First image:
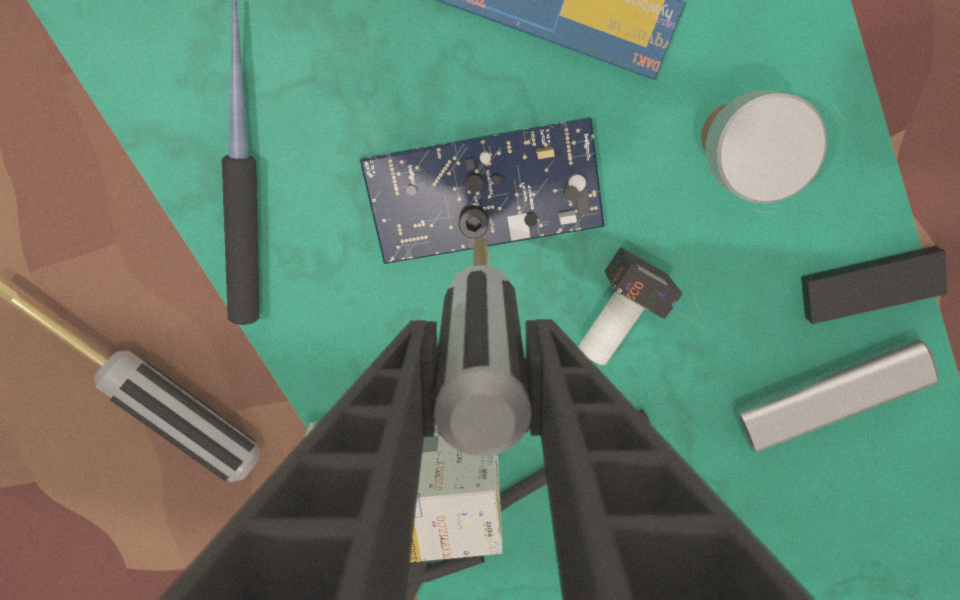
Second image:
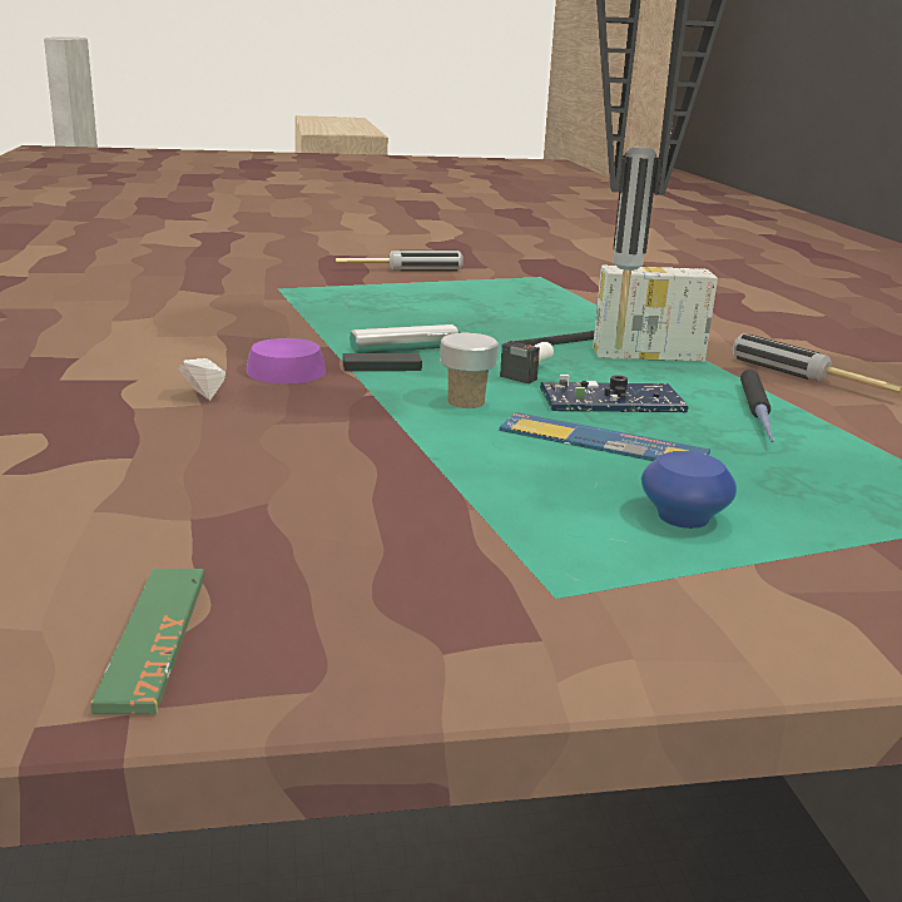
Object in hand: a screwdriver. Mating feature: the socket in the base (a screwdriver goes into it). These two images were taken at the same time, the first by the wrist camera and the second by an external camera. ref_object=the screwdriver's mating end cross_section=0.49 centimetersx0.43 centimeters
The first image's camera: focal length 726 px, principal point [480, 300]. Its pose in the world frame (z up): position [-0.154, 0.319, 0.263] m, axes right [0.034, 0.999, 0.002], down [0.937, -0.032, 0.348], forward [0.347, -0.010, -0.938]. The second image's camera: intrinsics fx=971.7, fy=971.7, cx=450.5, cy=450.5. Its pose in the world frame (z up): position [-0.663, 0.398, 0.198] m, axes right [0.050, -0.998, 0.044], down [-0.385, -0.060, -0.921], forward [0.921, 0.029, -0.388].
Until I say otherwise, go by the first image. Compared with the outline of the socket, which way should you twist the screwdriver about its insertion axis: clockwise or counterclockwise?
Twist it counterclockwise.
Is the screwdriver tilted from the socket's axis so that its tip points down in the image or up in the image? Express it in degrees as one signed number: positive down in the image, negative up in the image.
0
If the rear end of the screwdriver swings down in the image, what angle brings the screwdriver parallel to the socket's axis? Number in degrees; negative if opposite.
0
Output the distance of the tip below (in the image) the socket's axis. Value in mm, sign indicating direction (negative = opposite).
1.8
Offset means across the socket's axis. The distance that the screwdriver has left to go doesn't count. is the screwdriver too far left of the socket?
no
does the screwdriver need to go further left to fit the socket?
yes
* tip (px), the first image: [480, 243]
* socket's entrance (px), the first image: [473, 224]
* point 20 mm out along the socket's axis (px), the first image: [473, 239]
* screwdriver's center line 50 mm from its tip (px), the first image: [481, 294]
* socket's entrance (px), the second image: [619, 377]
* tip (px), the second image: [618, 348]
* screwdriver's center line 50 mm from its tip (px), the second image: [627, 267]
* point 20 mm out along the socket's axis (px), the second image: [622, 346]
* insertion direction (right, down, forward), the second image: [-0.04, 0.92, 0.39]
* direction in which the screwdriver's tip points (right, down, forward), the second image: [-0.04, 0.92, 0.39]
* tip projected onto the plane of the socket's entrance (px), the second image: [615, 376]
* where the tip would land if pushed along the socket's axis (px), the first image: [480, 229]
